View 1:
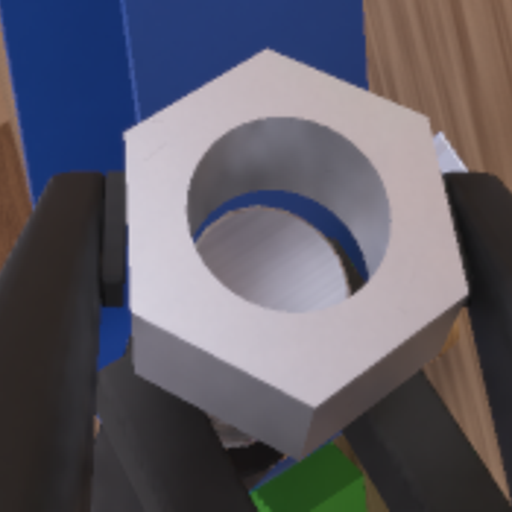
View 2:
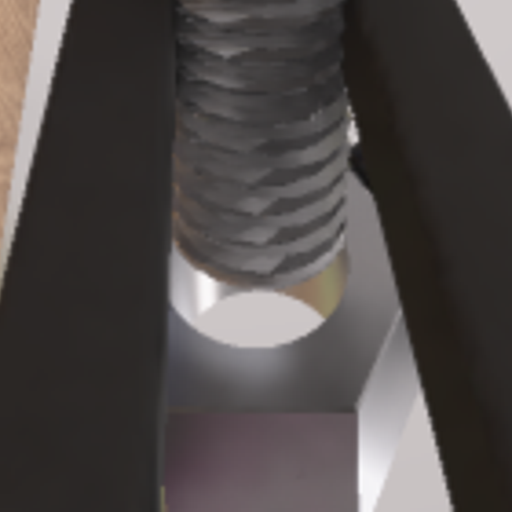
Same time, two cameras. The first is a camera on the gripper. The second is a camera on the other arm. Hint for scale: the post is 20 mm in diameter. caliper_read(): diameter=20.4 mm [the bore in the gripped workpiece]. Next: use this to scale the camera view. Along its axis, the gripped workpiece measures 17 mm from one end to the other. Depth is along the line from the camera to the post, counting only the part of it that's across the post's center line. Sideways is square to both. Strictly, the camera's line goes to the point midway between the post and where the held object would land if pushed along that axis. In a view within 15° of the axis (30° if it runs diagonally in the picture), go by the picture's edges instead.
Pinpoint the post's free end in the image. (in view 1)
[268, 289]
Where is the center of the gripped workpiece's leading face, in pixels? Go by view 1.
[276, 277]
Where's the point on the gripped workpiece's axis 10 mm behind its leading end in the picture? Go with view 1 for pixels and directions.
[283, 238]
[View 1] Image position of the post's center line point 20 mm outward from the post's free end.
[305, 226]
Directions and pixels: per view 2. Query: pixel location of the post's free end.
[256, 222]
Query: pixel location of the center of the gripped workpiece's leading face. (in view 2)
[253, 255]
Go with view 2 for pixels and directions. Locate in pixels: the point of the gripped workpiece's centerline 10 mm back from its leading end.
[257, 326]
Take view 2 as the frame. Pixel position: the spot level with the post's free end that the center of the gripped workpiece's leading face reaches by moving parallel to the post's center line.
[254, 222]
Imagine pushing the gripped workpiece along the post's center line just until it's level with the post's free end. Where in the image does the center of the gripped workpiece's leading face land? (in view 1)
[269, 288]
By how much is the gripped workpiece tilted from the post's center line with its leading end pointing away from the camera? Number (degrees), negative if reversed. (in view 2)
-8
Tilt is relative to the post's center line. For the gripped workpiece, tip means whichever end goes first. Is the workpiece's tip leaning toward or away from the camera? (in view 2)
It's leaning toward the camera.
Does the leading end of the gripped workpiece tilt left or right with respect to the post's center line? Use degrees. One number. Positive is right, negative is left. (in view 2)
-3
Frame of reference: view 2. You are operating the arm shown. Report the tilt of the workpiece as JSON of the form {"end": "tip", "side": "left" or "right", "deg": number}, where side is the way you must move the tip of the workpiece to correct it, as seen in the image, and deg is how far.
{"end": "tip", "side": "right", "deg": 3}
